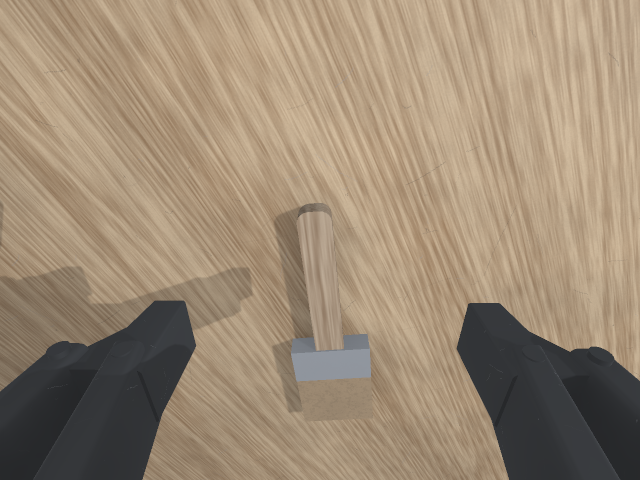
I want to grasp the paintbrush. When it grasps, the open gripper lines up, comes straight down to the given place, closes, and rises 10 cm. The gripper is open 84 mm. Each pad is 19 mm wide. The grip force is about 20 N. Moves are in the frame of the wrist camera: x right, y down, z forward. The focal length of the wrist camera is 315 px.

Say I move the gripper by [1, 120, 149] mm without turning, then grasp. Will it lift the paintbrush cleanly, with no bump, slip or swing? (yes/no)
no
